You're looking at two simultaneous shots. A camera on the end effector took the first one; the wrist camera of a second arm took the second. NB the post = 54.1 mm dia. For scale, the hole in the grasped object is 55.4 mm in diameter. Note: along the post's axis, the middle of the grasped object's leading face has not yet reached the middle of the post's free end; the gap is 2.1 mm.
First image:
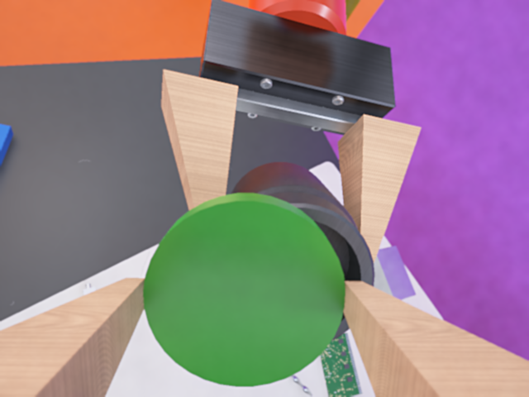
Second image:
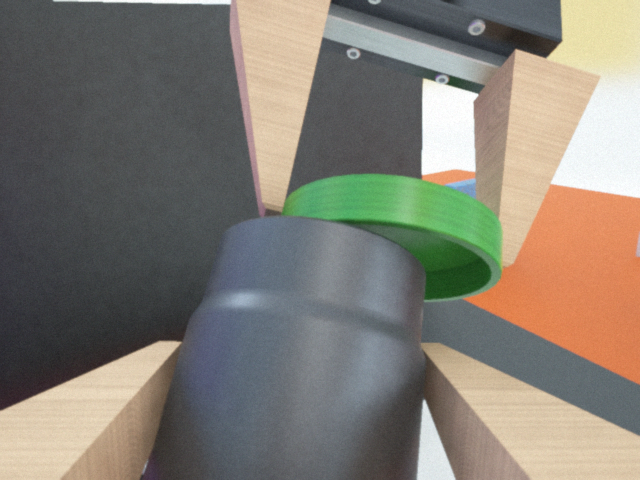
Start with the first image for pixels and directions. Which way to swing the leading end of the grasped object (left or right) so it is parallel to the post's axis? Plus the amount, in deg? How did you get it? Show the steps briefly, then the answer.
Leading end at (245, 282)
10 mm back along its center line: (245, 297)
If it were straight, that would be at (244, 298)
The difference has a component of 0.5 px right
At about 3.32 px/mm, that's 0.5 / 3.32 = 0.2 mm
Its tail end leans asin(0.2 / 10) = 1° that way, so its leading end points left
So: Right, 1°
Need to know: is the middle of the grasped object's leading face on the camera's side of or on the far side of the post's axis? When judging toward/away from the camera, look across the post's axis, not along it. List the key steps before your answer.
The first image: leading end at (245, 282), post at (295, 282)
The second image: leading end at (382, 269), post at (322, 262)
Let g be the gap along the axis, d the offset away from the first image's camera, and s the offset to the right in the first image
s ≈ -16.4 mm
In the first image it looks -3.3 mm out along the axis: 0.46 g + 0.88 d + 0.12 s = -3.3
In the second image it looks 1.2 mm out along the axis: 0.93 g - 0.34 d + 0.1 s = 1.2
Solving: g = 2.1 mm, d = -2.6 mm
So: Camera's side
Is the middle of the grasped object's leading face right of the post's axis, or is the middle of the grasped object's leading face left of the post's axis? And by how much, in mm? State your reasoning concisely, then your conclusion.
Leading end at (245, 282), post at (295, 282)
Gap along the axis ≈ 2.1 mm
Pushed straight on, it lands at (245, 280)
Its miss has a component of 49.1 px left
Scale that way ≈ 3.0 px/mm
Offset = 49.1 / 3.0 = 16.4 mm
So: Left, 16.4 mm
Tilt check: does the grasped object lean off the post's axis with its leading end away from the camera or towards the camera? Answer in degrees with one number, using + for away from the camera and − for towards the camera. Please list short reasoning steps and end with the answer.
Leading end at (245, 282)
10 mm back along its center line: (245, 297)
If it were straight, that would be at (244, 298)
The difference has a component of 0.8 px towards the camera
At about 3.01 px/mm, that's 0.8 / 3.01 = 0.3 mm
Its tail end leans asin(0.3 / 10) = 2° that way, so its leading end points away from the camera
So: 2
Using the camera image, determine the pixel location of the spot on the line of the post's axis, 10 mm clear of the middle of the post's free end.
(298, 297)
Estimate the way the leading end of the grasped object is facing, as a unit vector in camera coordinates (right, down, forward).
[-0.03, -0.22, 0.98]
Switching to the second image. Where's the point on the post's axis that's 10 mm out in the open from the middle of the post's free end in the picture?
(328, 228)
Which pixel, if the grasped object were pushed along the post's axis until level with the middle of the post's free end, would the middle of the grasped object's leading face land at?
(381, 276)
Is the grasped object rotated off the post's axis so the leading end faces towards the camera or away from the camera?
Away
